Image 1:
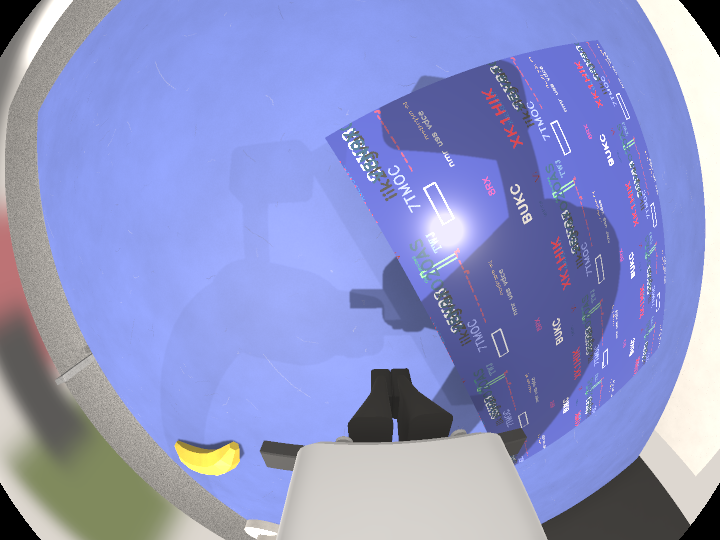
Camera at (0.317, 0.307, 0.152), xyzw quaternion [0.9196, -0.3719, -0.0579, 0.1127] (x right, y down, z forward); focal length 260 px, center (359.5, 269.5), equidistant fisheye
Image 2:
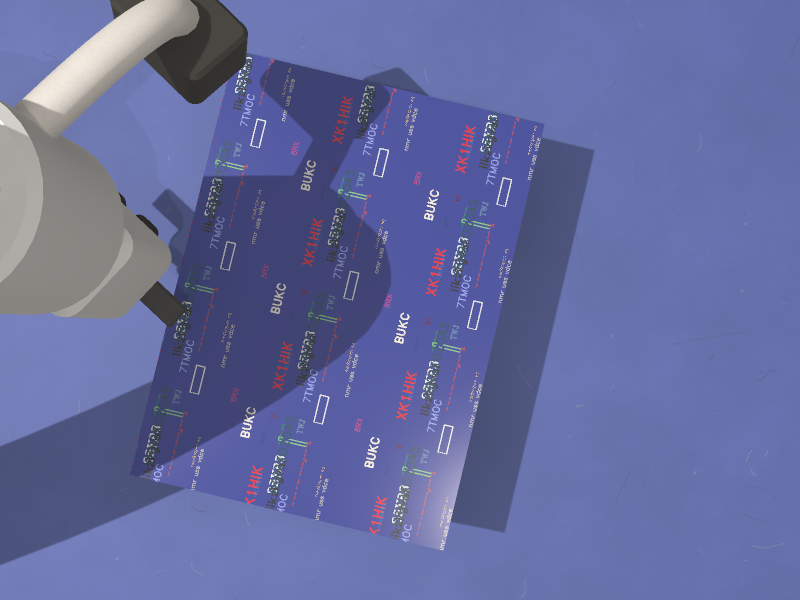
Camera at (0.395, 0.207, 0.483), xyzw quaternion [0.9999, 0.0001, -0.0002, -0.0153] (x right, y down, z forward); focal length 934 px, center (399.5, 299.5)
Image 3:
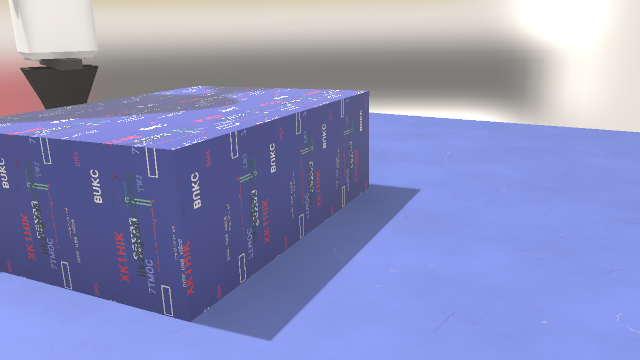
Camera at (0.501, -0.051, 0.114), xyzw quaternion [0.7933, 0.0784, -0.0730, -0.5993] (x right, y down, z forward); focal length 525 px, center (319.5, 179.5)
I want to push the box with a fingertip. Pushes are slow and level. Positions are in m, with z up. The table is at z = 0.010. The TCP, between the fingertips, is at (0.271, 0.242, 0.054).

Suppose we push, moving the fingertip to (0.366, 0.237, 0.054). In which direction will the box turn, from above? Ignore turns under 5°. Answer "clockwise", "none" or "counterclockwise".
clockwise

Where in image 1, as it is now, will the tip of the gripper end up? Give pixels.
(548, 250)

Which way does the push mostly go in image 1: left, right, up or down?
right

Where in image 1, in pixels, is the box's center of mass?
(552, 268)

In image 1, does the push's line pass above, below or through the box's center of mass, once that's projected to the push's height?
Above it

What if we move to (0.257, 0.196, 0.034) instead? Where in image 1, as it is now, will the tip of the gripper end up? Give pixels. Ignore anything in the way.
(417, 411)

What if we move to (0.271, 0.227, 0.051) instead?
(408, 391)

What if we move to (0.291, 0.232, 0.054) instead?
(435, 366)

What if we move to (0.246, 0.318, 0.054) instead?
(232, 303)

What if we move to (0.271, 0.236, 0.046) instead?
(395, 376)

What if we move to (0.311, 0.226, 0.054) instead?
(476, 347)

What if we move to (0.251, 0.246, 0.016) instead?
(356, 356)

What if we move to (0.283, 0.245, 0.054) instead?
(406, 362)
